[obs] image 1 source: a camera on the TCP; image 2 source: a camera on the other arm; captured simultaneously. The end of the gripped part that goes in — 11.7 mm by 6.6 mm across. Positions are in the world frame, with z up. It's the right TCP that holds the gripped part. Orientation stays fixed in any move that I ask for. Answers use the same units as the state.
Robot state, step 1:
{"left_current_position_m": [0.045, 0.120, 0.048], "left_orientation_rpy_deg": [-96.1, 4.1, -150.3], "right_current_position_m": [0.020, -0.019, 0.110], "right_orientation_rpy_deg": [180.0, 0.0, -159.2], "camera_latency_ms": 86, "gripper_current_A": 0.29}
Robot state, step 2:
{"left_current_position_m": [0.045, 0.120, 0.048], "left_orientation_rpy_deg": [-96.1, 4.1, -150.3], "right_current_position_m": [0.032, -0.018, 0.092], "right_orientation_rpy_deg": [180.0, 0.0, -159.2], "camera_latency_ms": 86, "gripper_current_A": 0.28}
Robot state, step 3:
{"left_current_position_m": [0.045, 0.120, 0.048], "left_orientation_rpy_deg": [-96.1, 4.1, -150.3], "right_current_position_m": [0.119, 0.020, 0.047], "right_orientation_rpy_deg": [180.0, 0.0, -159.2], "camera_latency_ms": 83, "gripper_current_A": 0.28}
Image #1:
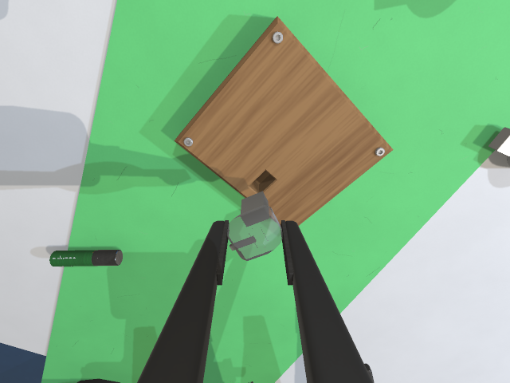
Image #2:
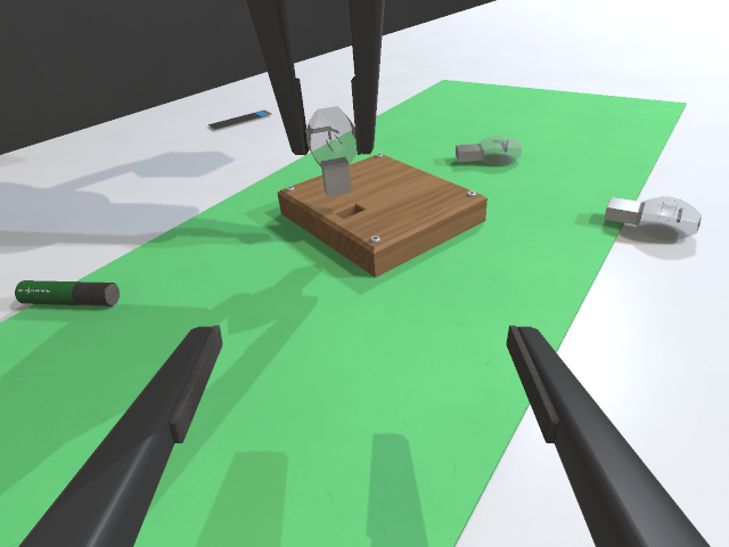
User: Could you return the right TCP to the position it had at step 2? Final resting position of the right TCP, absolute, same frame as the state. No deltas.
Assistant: [0.032, -0.018, 0.092]
